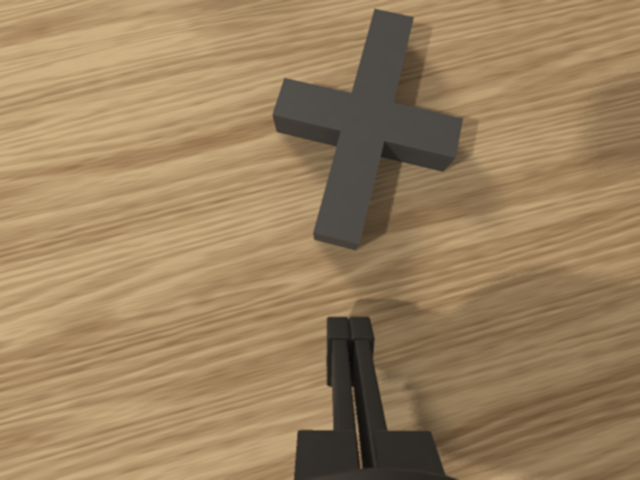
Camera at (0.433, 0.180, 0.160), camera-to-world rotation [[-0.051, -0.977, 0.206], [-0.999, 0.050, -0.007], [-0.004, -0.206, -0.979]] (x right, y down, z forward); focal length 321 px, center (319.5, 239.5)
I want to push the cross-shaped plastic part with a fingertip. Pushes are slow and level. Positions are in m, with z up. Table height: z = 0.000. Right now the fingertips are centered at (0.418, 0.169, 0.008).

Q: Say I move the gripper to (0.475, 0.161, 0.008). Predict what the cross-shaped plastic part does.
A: It slides along with almost no turn.

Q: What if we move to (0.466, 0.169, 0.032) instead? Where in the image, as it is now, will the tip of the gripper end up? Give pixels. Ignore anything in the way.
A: (343, 224)

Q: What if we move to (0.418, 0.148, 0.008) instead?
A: (394, 336)
